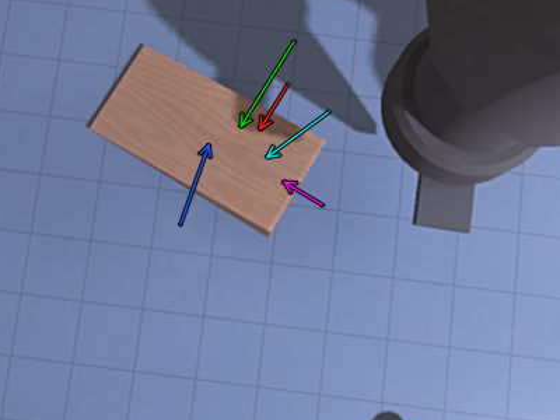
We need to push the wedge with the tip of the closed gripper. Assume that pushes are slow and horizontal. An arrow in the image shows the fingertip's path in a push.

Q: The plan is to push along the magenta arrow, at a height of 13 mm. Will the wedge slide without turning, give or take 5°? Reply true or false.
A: true
